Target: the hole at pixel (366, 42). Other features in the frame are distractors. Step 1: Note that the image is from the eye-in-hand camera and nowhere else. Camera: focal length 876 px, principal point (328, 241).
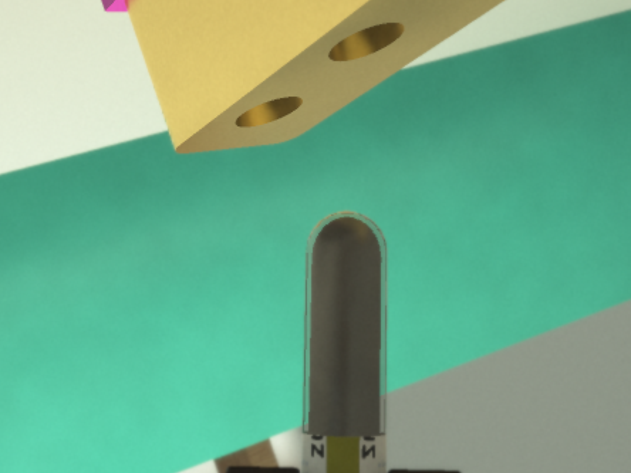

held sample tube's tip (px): (347, 212)
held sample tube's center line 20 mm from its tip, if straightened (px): (395, 343)

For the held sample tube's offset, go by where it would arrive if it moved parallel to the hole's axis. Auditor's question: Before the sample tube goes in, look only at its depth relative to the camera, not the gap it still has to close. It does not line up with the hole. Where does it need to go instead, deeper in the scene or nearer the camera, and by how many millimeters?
Deeper in the scene, 7.5 mm

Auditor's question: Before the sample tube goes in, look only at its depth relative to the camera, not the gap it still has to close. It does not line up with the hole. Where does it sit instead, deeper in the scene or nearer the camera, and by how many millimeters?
Nearer the camera, 7.5 mm
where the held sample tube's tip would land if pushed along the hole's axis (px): (289, 55)
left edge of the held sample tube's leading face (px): (339, 212)
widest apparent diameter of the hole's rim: 81 px
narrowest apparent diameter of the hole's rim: 26 px

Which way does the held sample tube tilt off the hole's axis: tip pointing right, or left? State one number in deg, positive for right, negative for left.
20

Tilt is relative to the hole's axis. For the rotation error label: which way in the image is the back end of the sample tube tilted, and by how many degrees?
Left, 20°
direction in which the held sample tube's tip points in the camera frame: [0.02, -0.99, 0.14]
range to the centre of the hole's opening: 14.0 cm
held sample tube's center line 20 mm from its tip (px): (345, 352)
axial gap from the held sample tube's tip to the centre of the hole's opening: 25.0 mm
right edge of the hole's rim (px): (404, 27)
